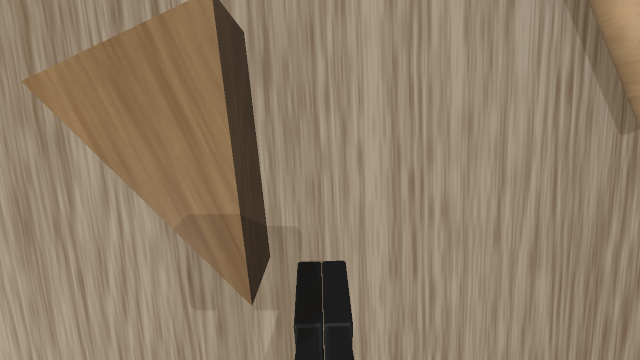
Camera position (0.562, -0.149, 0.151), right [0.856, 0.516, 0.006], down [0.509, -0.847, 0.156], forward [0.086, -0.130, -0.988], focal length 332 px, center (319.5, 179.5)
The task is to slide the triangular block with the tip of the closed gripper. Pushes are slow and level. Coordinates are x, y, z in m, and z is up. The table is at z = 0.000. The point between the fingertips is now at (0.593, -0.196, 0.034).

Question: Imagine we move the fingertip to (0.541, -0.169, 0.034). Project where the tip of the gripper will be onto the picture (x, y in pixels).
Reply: (235, 147)

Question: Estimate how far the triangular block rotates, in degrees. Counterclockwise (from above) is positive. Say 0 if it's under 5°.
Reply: 0

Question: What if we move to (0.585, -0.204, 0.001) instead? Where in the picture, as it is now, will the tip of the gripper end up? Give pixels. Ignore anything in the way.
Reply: (300, 253)

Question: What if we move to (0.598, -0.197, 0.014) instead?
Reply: (331, 266)

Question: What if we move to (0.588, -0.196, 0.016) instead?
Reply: (313, 256)
